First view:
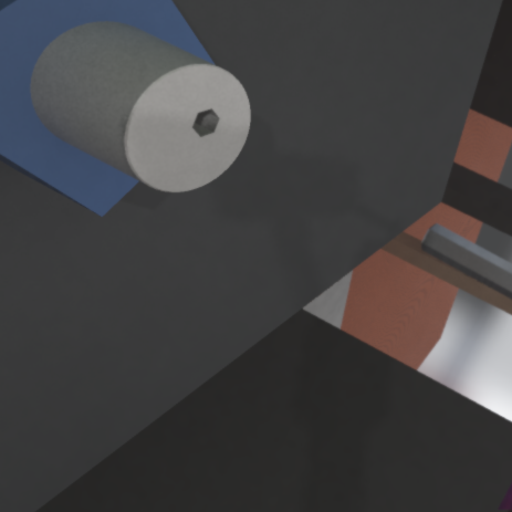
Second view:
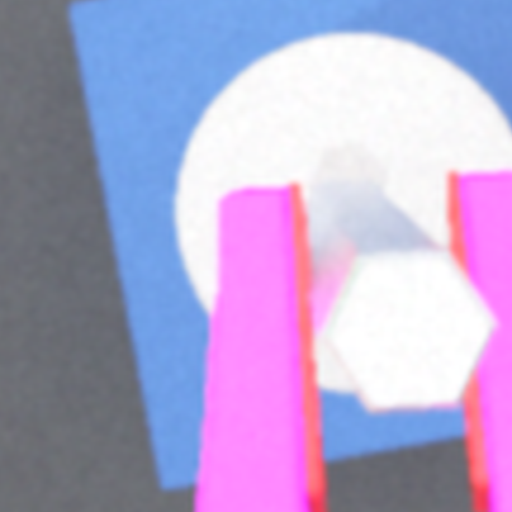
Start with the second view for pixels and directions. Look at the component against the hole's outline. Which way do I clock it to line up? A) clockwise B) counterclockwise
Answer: B

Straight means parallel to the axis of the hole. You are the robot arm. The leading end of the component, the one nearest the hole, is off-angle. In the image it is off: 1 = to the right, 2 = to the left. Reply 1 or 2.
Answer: 2

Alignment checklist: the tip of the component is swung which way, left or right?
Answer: left
